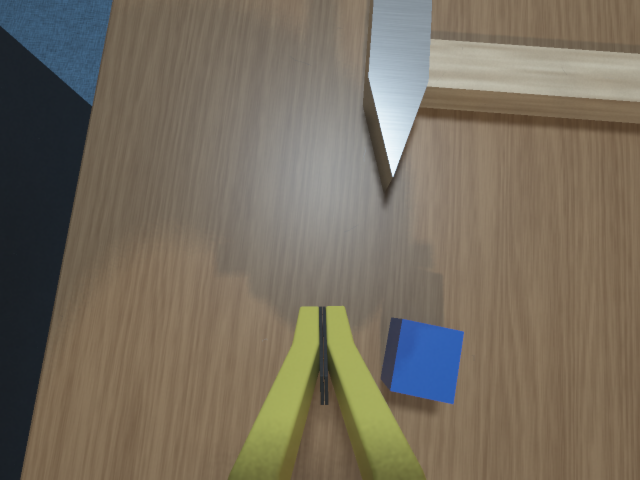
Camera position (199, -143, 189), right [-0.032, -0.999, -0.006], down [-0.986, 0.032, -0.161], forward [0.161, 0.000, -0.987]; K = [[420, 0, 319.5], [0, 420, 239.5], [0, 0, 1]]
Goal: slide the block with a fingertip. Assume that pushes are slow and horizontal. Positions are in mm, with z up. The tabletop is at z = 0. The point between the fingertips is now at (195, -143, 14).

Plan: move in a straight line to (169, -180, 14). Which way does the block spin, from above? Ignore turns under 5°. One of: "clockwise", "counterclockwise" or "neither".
counterclockwise

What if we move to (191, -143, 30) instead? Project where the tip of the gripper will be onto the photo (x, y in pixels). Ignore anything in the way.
(322, 331)
